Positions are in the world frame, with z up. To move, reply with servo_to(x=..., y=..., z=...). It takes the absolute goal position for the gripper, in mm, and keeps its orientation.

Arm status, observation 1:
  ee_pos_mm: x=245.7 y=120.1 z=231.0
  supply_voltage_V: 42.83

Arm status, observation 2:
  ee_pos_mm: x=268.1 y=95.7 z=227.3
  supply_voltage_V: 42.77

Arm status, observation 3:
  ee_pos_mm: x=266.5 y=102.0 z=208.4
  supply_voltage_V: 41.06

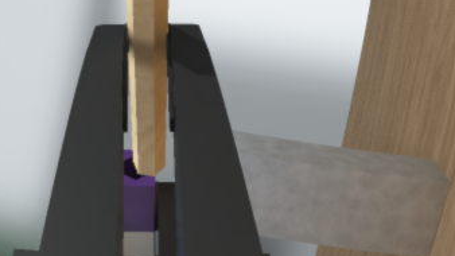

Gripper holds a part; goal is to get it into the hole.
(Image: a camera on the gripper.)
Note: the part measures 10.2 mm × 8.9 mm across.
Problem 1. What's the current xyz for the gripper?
x=266.5 y=102.0 z=208.4
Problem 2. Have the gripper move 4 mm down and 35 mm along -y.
servo_to(x=266.5, y=67.0, z=204.4)
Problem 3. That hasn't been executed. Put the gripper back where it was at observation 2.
servo_to(x=268.1, y=95.7, z=227.3)
